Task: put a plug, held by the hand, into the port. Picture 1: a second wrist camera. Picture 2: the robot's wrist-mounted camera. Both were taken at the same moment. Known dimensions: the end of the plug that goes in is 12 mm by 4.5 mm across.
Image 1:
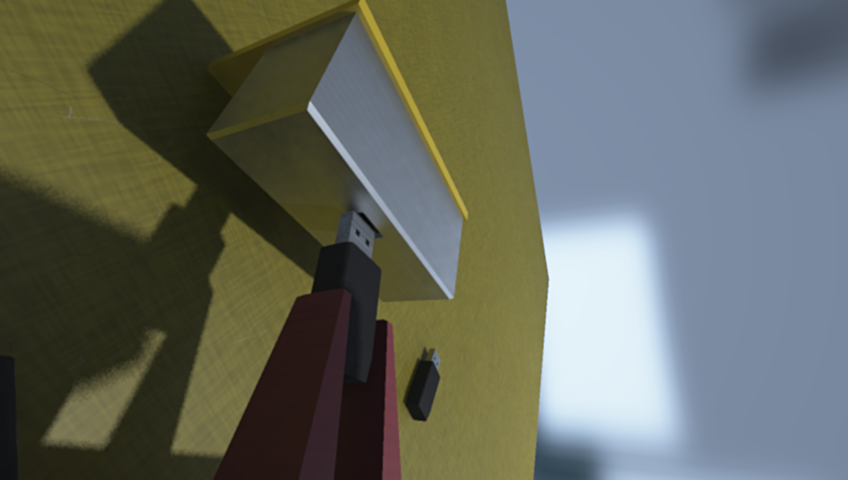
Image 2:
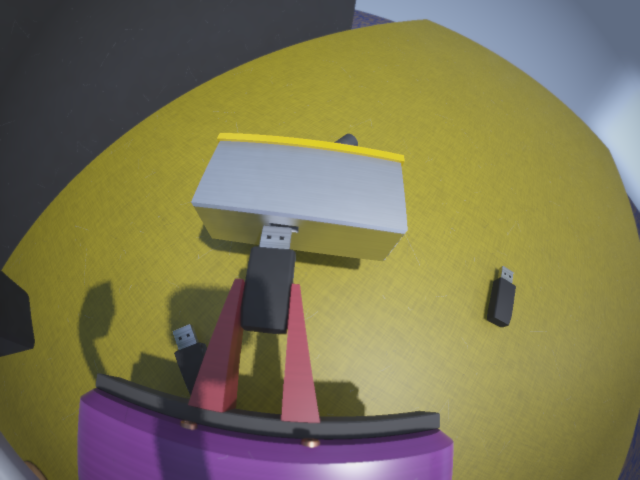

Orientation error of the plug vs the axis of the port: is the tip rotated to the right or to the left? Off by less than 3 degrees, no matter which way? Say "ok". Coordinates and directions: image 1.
Left
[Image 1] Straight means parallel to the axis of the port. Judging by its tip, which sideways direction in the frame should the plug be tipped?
Right
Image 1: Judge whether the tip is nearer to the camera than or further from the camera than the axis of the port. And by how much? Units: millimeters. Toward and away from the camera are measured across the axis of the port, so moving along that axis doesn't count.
1.4 mm nearer
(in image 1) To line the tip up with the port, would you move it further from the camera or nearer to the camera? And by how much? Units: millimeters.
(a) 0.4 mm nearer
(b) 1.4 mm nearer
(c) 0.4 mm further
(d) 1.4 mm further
d
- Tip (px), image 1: (358, 223)
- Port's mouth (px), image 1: (366, 226)
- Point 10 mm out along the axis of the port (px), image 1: (358, 254)
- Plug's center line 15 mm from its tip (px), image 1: (351, 268)
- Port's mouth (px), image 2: (283, 227)
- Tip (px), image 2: (277, 229)
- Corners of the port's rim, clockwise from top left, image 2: (268, 222), (298, 226), (298, 232), (269, 228)
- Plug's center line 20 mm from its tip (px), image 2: (271, 271)
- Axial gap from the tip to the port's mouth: 0.7 mm
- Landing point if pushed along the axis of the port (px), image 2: (277, 228)
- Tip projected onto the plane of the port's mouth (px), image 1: (359, 221)
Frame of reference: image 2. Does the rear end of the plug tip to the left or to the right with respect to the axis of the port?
Right
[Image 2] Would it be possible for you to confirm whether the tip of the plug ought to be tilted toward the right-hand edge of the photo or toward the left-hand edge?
It ought to be tilted toward the right-hand edge.
